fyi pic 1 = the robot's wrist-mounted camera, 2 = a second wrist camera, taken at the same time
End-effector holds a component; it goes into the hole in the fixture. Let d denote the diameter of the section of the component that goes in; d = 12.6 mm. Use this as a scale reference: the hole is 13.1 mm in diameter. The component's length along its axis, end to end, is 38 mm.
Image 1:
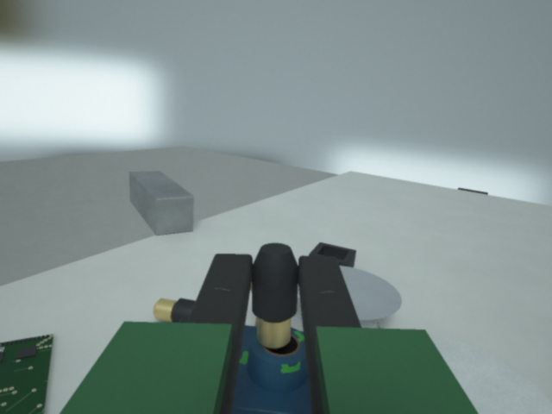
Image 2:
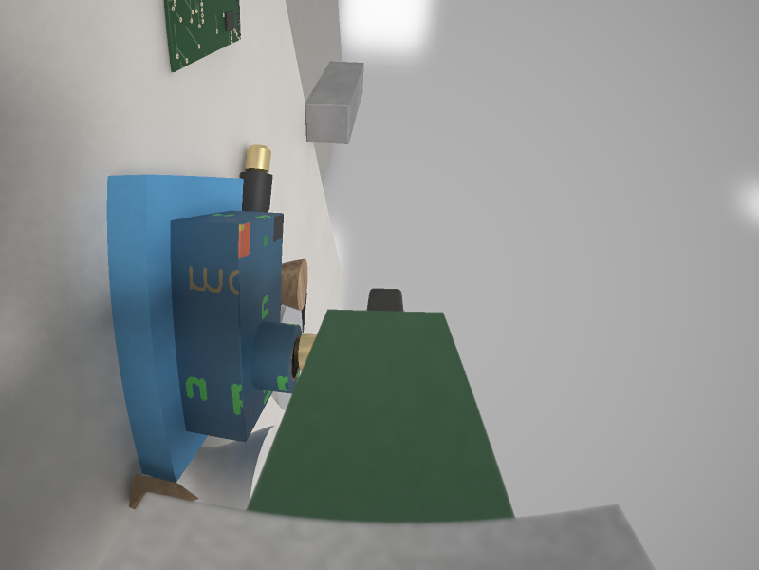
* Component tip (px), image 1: (273, 341)
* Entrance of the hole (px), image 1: (280, 343)
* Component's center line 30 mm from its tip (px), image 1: (275, 268)
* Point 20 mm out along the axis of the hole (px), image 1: (285, 295)
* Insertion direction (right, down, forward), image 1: [-0.08, 0.96, 0.28]
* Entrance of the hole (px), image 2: (295, 359)
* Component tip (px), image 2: (296, 352)
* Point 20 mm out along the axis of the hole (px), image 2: (354, 365)
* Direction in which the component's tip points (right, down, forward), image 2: [-1.00, -0.03, 0.01]
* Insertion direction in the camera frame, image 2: [-1.00, -0.08, -0.01]
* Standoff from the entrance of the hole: 0.4 mm
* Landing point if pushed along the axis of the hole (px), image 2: (295, 352)
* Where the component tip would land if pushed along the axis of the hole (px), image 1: (273, 342)
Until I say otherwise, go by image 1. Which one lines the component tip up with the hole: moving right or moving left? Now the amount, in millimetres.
Right, 2.6 mm
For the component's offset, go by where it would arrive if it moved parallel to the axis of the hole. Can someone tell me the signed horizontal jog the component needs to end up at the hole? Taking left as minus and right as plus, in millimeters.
+2.6 mm
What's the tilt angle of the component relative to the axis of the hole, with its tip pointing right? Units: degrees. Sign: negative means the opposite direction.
3
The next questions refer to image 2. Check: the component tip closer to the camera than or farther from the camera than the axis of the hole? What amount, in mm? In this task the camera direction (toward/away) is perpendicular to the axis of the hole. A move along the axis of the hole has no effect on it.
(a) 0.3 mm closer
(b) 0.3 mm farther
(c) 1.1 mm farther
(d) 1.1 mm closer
d
